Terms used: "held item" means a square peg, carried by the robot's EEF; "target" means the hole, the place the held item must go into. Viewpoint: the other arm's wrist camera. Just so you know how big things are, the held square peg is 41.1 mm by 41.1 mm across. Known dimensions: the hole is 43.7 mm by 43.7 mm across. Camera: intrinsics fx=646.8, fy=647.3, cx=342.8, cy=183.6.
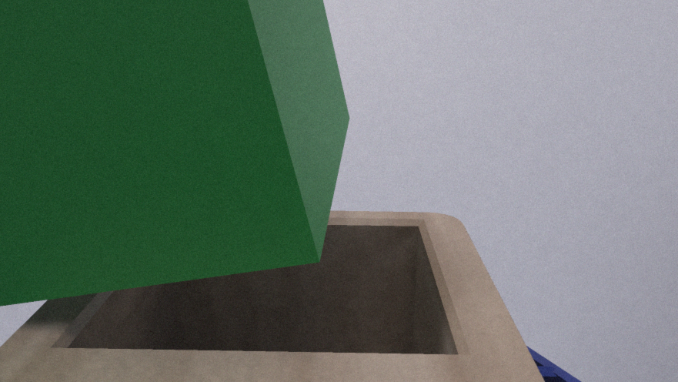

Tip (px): [190, 198]
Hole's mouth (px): [281, 268]
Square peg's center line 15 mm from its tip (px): [153, 94]
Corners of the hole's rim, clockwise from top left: [169, 216], [418, 220], [460, 349], [63, 343]
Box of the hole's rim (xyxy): [63, 216, 460, 349]
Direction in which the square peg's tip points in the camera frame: [0.21, 0.88, 0.42]

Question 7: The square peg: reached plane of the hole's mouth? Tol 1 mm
No
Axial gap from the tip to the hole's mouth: 10.8 mm
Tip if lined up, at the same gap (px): [280, 195]
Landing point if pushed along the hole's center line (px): [194, 271]

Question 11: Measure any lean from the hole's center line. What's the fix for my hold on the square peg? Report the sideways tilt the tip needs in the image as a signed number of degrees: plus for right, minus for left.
-15°

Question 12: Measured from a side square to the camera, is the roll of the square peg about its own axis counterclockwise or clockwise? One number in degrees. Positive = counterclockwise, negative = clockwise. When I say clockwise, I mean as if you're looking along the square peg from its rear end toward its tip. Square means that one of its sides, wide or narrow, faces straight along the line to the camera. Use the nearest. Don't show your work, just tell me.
-25

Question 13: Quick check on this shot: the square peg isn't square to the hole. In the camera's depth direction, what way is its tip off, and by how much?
Away from the camera, 8°

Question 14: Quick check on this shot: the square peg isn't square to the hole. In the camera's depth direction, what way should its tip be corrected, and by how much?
Toward the camera, 8°

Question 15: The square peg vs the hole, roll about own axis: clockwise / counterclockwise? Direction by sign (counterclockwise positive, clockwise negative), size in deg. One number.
-5

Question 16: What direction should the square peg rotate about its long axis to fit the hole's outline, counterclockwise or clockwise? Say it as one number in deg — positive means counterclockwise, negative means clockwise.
5
